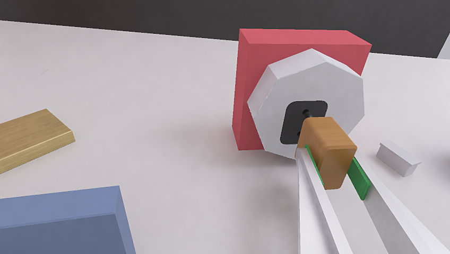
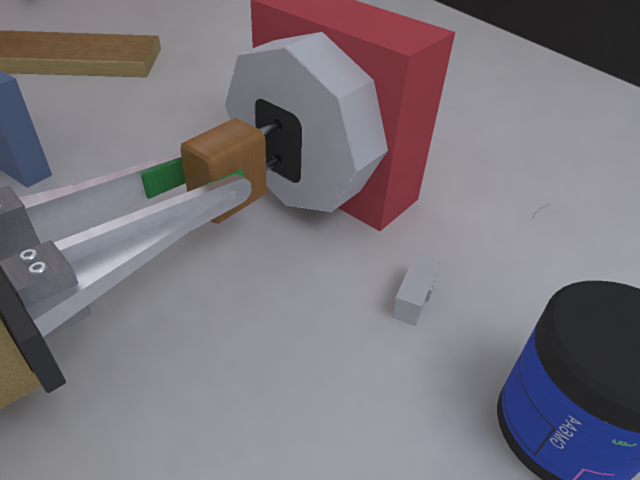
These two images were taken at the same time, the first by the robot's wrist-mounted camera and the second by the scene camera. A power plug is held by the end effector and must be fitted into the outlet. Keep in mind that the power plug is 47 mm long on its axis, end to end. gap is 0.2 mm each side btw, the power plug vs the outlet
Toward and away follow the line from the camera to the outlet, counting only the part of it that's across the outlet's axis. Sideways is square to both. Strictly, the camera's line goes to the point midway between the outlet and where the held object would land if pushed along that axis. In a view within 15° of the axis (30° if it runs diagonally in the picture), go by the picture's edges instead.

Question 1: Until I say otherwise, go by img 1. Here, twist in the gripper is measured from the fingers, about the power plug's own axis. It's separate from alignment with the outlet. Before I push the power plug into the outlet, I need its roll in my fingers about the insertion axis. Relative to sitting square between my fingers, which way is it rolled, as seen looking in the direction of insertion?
Clockwise
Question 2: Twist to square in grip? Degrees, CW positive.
-2.9°
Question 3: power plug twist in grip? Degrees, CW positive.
+2.9°
